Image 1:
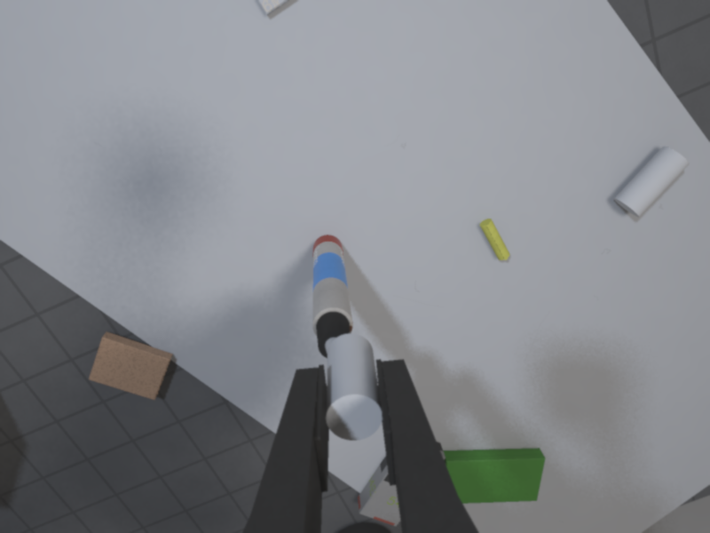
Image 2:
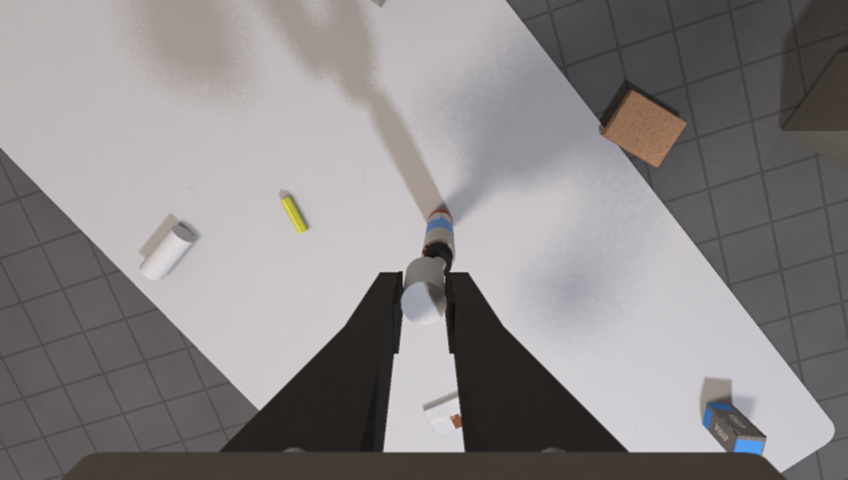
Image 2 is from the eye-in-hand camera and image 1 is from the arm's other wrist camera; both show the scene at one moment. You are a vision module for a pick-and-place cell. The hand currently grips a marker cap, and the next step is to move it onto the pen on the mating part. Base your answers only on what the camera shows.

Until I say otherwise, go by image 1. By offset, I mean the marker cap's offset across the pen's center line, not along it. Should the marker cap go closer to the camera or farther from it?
Farther
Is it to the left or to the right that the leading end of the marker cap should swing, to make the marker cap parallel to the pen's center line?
left
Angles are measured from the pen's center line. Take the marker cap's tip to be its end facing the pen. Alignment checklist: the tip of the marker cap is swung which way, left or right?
right
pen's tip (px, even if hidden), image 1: [335, 359]
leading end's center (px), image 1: [350, 353]
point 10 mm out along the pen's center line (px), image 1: [336, 376]
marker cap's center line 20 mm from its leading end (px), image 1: [352, 387]
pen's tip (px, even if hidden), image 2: [437, 270]
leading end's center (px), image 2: [424, 275]
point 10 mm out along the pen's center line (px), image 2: [437, 277]
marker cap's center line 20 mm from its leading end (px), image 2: [424, 290]
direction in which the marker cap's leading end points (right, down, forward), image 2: [0.01, -0.21, 0.98]
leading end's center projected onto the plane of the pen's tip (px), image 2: [424, 275]
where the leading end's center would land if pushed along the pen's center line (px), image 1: [350, 353]
